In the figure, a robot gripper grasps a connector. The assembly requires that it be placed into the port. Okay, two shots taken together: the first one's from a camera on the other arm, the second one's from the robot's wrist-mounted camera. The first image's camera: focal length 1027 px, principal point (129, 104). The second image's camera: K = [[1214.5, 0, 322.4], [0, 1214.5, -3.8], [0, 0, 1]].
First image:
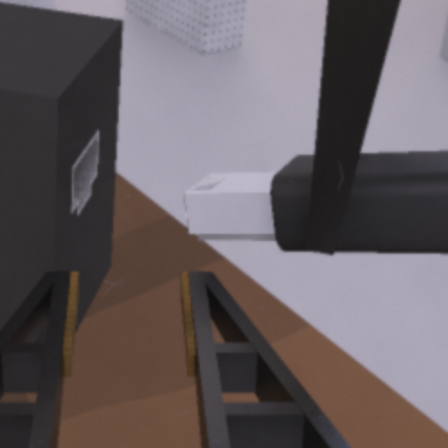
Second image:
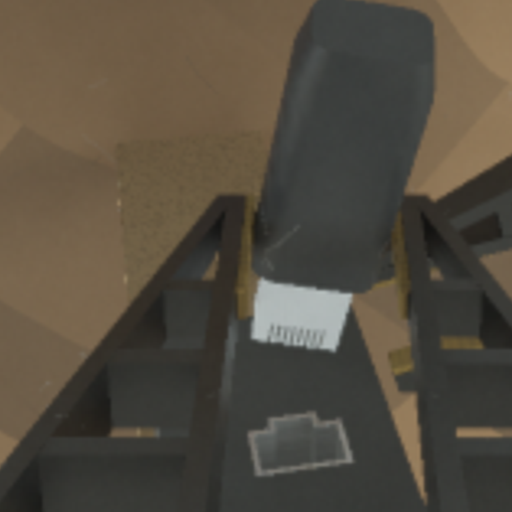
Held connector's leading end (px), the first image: (198, 202)
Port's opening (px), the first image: (85, 170)
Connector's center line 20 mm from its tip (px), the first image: (319, 201)
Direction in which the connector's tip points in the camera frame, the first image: [-0.89, 0.05, 0.44]
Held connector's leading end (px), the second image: (294, 326)
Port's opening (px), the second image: (299, 446)
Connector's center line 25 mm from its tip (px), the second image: (327, 202)
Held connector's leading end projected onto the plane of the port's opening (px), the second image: (295, 436)
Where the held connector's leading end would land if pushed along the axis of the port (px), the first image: (85, 181)

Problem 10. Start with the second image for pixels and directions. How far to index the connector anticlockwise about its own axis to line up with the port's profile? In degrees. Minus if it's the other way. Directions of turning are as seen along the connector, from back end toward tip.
11.3

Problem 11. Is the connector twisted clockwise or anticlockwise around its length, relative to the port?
Clockwise

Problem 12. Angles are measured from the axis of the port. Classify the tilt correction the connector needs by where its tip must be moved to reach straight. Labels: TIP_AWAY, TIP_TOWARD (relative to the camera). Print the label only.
TIP_TOWARD

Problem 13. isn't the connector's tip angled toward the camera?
no

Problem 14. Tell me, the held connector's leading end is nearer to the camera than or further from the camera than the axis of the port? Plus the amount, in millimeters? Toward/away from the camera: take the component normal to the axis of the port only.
2.2 mm further

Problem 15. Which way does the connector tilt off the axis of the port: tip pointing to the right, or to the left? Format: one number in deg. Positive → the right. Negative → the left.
-9.9

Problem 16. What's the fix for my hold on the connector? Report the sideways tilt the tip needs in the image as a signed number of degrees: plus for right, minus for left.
9.9°

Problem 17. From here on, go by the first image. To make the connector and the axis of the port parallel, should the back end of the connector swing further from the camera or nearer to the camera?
Further

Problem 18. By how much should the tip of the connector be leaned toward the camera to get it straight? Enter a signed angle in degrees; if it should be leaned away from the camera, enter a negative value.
14.8°
